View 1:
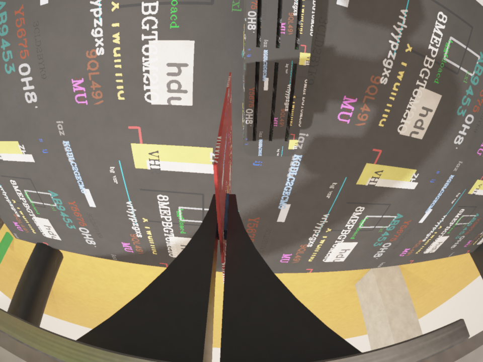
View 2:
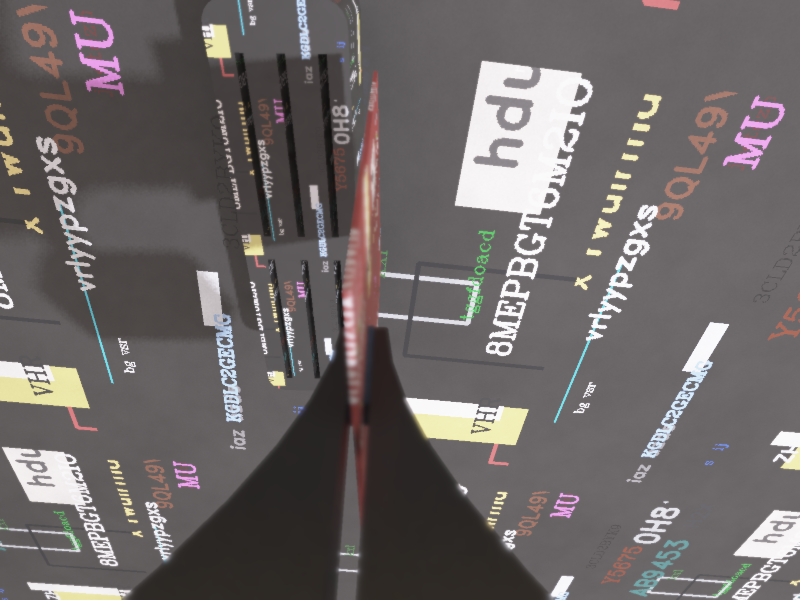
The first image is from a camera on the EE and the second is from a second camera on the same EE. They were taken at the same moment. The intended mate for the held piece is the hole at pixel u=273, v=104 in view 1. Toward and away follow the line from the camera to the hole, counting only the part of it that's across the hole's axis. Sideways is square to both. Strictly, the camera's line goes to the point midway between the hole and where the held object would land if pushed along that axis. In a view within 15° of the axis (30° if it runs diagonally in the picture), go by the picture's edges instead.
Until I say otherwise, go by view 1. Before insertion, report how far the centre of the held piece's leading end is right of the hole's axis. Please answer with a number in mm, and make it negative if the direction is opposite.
-26.4
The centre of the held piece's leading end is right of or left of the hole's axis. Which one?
Left
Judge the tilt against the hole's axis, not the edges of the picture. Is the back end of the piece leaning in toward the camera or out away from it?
toward
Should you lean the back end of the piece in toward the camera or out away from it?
away
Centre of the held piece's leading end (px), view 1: (230, 118)
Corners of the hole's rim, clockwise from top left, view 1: (274, 62), (278, 62), (272, 141), (268, 141)
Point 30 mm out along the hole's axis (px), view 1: (281, 126)
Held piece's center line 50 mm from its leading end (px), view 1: (226, 169)
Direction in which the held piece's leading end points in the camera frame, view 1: [0.00, -0.62, 0.79]
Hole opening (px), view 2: (292, 154)
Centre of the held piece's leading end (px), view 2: (377, 177)
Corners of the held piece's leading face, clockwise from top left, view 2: (373, 76), (377, 76), (380, 258), (377, 258)
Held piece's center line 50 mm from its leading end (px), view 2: (369, 290)
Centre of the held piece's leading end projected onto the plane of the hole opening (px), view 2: (381, 153)
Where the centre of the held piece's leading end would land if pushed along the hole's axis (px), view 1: (231, 105)
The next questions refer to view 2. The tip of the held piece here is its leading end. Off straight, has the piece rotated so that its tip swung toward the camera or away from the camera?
Toward the camera
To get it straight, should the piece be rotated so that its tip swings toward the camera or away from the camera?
Away from the camera
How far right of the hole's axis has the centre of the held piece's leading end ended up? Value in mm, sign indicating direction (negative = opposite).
24.5
